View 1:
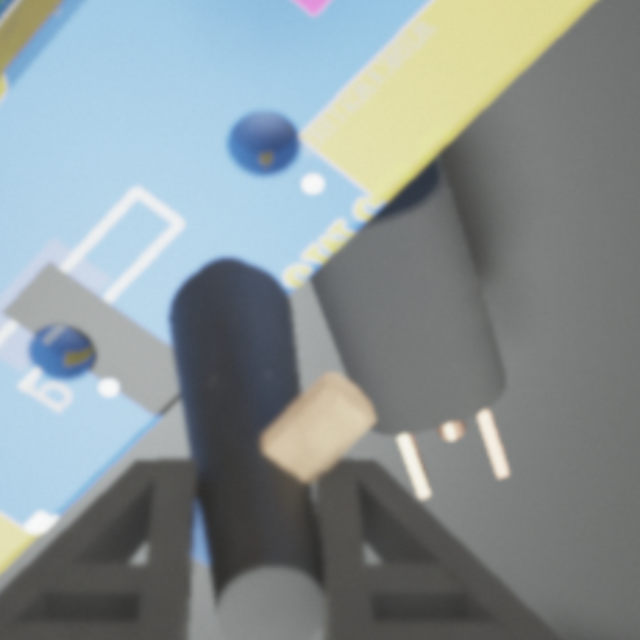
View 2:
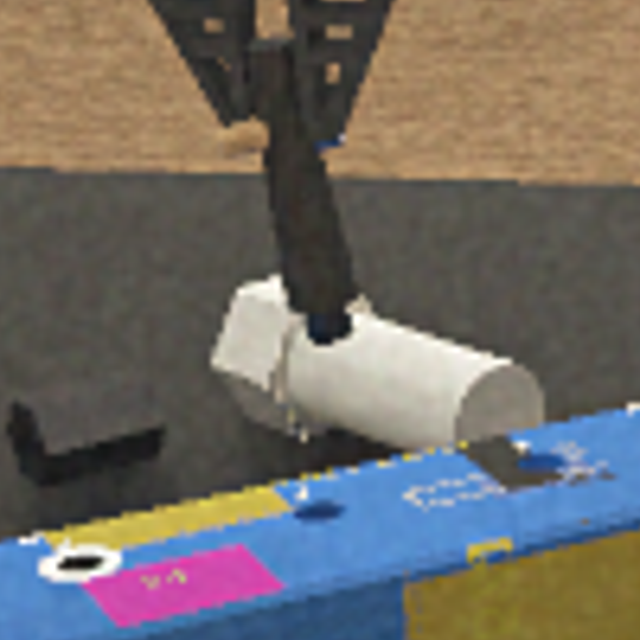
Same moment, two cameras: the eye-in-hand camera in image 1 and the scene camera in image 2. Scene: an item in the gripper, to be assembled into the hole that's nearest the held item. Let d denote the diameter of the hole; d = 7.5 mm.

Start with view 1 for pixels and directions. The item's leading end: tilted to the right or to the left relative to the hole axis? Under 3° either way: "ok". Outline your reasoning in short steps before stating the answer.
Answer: Leading end at (226, 288)
30 mm back along its center line: (253, 482)
If it were straight, that would be at (218, 521)
The difference has a component of 34.5 px to the right
At about 14.74 px/mm, that's 34.5 / 14.74 = 2.3 mm
Its rear end leans asin(2.3 / 30) = 4° that way, so its leading end points to the left
Answer: Left

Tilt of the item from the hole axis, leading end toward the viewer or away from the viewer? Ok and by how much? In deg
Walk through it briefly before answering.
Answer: Leading end at (226, 288)
30 mm back along its center line: (253, 482)
If it were straight, that would be at (218, 521)
The difference has a component of 36.5 px toward the viewer
At about 11.39 px/mm, that's 36.5 / 11.39 = 3.2 mm
Its rear end leans asin(3.2 / 30) = 6° that way, so its leading end points away from the viewer
Answer: 6° away

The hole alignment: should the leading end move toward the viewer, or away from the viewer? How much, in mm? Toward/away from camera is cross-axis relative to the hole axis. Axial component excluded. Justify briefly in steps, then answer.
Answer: View 1: leading end at (226, 288), hole at (264, 144)
View 2: leading end at (331, 335), hole at (320, 510)
Let g be the gap along the axis, d the offset away from view 1's camera, and s the offset to the right in view 1
s ≈ -3.5 mm
In view 1 it looks 12.5 mm out along the axis: 0.44 g + 0.9 d + 0.03 s = 12.5
In view 2 it looks 24.4 mm out along the axis: 0.93 g + 0.32 d + 0.19 s = 24.4
Solving: g = 26.6 mm, d = 1.0 mm
Answer: 1.0 mm toward

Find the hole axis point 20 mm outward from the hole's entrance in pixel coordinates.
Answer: (265, 240)

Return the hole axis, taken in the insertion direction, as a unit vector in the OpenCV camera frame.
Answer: [0.00, -0.48, 0.88]

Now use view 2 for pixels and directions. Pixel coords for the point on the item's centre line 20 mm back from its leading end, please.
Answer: (302, 203)

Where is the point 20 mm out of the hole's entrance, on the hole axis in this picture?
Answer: (309, 379)

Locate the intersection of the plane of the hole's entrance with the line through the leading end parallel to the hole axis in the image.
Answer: (345, 510)

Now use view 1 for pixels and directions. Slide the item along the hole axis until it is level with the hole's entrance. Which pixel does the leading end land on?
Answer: (230, 153)

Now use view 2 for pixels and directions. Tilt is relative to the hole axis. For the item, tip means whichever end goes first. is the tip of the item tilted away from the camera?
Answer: yes

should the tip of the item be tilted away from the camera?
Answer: no

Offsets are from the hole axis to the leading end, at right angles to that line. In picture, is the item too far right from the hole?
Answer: Yes

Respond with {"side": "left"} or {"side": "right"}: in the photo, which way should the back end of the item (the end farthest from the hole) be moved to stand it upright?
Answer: {"side": "right"}

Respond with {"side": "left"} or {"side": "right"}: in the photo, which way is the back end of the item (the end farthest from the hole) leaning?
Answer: {"side": "left"}
